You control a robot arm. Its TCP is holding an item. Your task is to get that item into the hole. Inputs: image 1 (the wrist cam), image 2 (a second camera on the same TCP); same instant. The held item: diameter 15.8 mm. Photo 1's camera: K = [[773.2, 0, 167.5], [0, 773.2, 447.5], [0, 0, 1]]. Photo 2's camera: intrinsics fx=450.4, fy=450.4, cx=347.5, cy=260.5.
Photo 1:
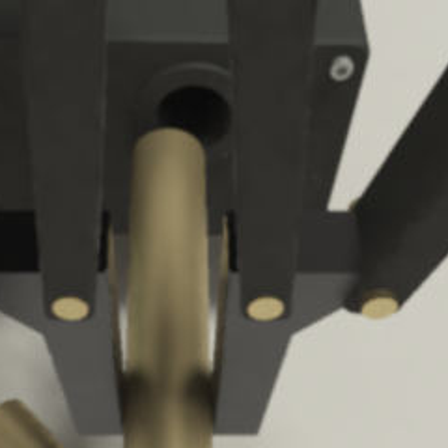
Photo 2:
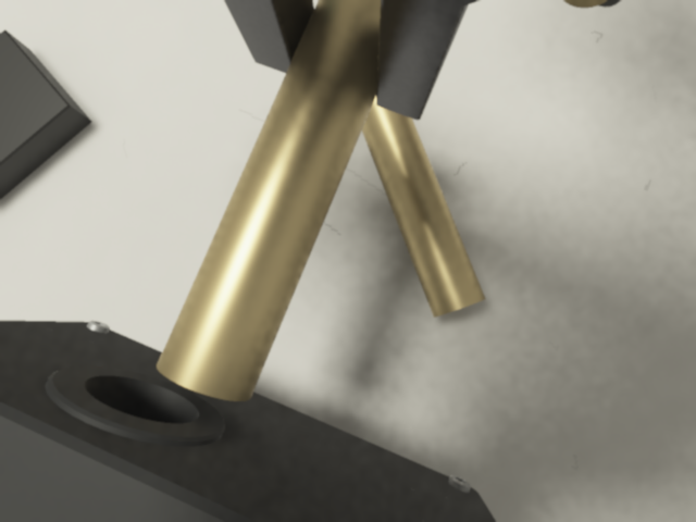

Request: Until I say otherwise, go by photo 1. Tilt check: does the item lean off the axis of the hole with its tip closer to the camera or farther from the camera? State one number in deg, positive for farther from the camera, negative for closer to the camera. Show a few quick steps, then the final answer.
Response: If it were straight, the item would be seen about 42° from end-on
It's seen about 42° from end-on
Its tail end leans 42 - 42 = 0°
Answer: 0

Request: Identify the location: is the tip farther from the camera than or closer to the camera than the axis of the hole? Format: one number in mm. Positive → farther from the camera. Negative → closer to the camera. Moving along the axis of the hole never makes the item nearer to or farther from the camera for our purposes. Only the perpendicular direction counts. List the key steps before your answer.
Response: Photo 1: tip at (167,159), hole at (193,119)
Photo 2: tip at (205,380), hole at (144,398)
Let g be the gap along the axis, d the offset away from photo 1's camera, and s the offset to the right in photo 1
s ≈ -5.5 mm
In photo 1 it looks 7.8 mm out along the axis: 0.63 g + 0.77 d + 0.02 s = 7.8
In photo 2 it looks 5.1 mm out along the axis: 0.96 g + 0.28 d + 0.1 s = 5.1
Solving: g = 3.8 mm, d = 7.2 mm
Answer: 7.2

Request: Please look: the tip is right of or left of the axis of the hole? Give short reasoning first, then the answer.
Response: Tip at (167,159), hole at (193,119)
Gap along the axis ≈ 3.9 mm
Pushed straight in, it lands at (167,146)
Its miss has a component of 25.4 px left
Scale that way ≈ 4.65 px/mm
Offset = 25.4 / 4.65 = 5.5 mm
Answer: Left

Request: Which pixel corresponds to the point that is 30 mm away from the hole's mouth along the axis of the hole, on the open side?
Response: (195,226)

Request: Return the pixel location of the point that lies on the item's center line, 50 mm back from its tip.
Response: (167,349)

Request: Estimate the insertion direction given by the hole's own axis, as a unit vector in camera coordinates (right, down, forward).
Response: [0.00, -0.89, 0.46]

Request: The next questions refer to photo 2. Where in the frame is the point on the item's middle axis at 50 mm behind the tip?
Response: (322,108)

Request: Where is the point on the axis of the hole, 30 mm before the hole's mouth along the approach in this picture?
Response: (226,211)

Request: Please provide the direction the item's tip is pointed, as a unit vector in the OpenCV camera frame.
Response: [-0.37, 0.92, -0.11]

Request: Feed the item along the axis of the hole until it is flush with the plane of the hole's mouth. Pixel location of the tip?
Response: (195,403)

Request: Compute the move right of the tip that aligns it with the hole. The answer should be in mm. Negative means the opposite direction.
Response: -7.3

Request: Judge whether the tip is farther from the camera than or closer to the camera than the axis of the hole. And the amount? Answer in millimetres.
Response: Farther, 5.0 mm

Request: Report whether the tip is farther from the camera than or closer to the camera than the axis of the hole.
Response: Farther
